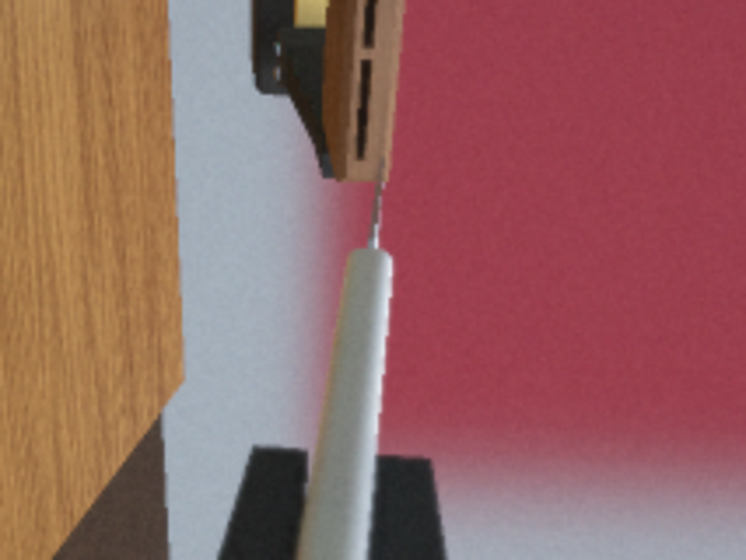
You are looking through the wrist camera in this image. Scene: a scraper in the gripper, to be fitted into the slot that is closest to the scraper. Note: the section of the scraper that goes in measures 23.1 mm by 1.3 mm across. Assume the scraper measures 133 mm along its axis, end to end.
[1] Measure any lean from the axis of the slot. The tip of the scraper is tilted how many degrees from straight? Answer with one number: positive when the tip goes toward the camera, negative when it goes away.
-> -10°

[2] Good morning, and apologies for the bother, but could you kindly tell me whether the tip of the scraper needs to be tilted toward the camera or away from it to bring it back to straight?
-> Toward

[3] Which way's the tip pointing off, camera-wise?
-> Away from the camera.

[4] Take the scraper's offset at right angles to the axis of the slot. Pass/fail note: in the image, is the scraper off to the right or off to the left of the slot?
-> Off to the left

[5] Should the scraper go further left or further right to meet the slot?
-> right

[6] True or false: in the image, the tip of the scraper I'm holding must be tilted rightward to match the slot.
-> False

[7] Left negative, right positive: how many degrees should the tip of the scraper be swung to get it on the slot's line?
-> -9°

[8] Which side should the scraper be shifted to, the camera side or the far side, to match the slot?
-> The camera side, 8 mm.

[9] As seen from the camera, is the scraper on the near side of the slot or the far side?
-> far
